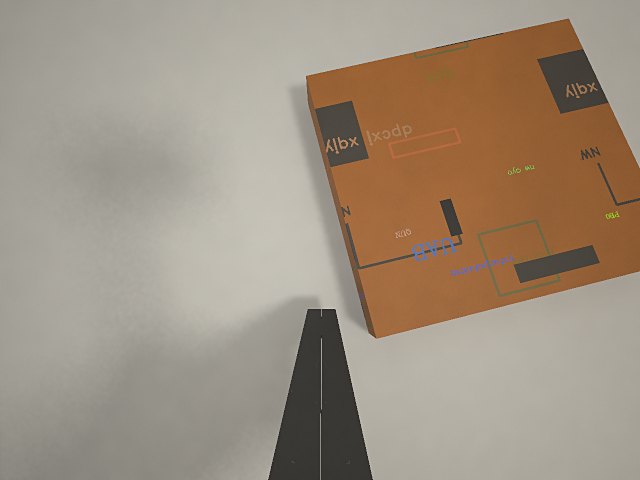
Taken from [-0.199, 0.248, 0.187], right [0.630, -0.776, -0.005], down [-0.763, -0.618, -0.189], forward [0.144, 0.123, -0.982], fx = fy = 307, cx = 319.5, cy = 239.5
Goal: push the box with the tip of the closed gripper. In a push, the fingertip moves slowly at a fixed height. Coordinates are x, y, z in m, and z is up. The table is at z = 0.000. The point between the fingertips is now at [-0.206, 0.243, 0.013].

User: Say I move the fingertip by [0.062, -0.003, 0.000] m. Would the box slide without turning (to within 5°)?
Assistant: Yes
